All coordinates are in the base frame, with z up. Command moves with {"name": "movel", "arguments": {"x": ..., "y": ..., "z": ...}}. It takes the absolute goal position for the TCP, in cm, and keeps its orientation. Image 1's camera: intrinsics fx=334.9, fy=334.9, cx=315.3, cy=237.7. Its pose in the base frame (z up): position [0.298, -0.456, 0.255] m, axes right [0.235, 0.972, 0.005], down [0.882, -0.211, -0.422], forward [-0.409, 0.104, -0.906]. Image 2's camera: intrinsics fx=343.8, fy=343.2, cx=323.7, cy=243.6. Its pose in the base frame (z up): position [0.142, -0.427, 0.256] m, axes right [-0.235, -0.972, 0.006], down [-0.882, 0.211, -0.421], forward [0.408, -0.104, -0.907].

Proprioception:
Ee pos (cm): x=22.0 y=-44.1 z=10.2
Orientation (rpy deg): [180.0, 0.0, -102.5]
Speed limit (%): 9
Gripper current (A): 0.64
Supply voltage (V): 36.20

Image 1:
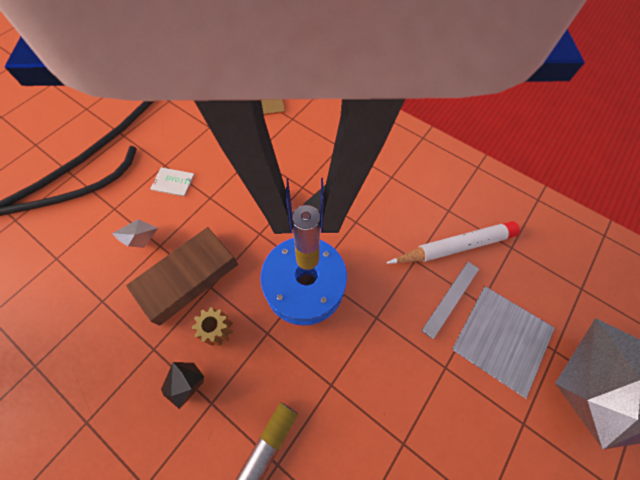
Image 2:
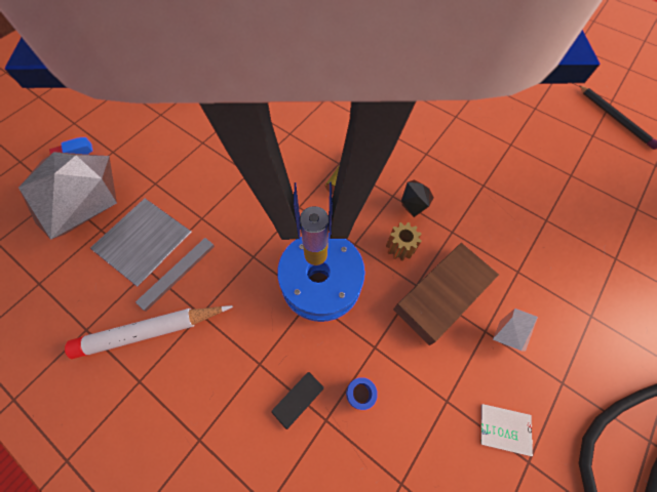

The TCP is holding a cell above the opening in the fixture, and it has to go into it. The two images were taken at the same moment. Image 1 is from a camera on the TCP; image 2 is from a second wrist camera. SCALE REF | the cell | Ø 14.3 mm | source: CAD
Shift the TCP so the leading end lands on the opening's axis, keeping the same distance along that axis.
{"name": "movel", "arguments": {"x": 21.9, "y": -44.2, "z": 10.2}}
